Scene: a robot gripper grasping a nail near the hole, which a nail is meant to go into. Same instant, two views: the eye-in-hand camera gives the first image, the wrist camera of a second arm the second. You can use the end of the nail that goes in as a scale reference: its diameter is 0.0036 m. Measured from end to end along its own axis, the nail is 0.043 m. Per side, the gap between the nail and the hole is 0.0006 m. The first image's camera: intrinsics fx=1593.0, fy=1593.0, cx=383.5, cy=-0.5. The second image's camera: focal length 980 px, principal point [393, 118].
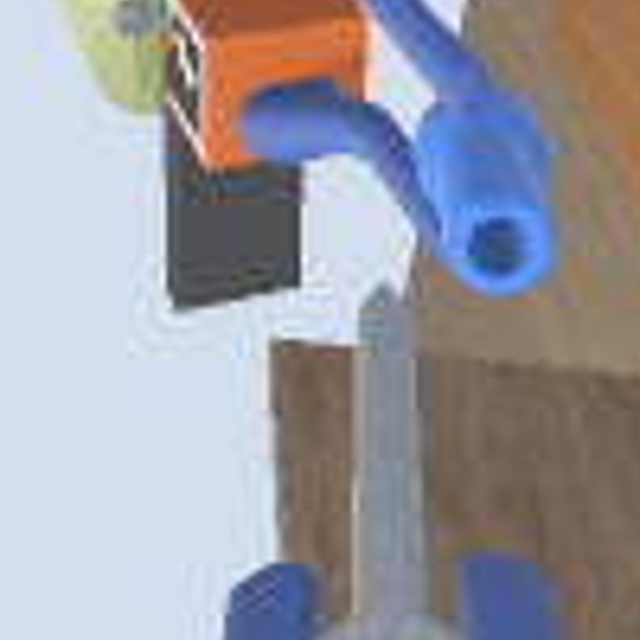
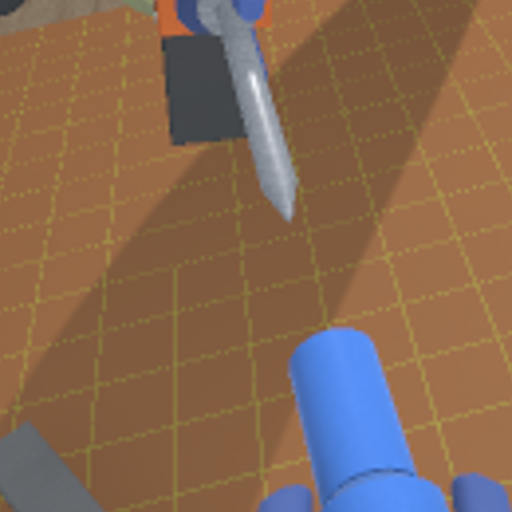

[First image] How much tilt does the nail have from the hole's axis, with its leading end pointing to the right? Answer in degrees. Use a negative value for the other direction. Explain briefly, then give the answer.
Leading end at [384, 283]
30 mm back along its center line: [388, 535]
If it were straight, that would be at [397, 539]
The difference has a component of 8.6 px to the left
At about 19.63 px/mm, that's 8.6 / 19.63 = 0.4 mm
Its tail end leans asin(0.4 / 30) = 1° that way, so its leading end points to the right
So: 1
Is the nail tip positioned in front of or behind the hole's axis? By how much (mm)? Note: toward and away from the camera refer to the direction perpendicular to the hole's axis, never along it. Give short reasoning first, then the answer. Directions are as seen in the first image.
The first image: leading end at [384, 283], hole at [499, 247]
The second image: leading end at [289, 219], hole at [331, 357]
Let g be the gap along the axis, d the offset away from the first image's camera, and s the offset to the right in the first image
s ≈ -8.6 mm
In the first image it looks 0.7 mm out along the axis: 0.42 g + 0.91 d + 0.08 s = 0.7
In the second image it looks 13.6 mm out along the axis: 0.76 g - 0.2 d - 0.62 s = 13.6
Solving: g = 10.1 mm, d = -3.1 mm
So: in front, 3.1 mm
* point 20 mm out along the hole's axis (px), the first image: [528, 376]
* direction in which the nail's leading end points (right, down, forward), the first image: [-0.01, -0.26, 0.97]
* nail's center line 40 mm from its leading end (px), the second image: [231, 16]
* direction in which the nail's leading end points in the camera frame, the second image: [0.27, 0.57, -0.78]
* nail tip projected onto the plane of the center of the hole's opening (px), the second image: [309, 292]
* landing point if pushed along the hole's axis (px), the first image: [381, 225]
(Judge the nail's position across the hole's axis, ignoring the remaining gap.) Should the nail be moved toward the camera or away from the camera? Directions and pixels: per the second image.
away from the camera
